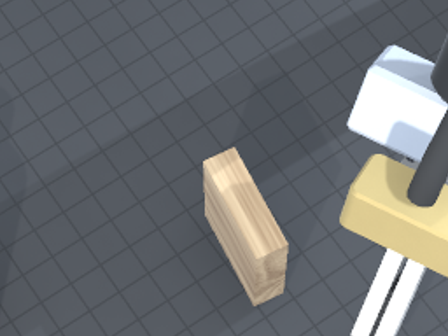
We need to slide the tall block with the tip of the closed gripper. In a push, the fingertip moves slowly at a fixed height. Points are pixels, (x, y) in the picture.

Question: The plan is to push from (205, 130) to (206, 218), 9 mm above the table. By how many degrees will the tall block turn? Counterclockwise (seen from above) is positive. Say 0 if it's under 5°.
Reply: 18
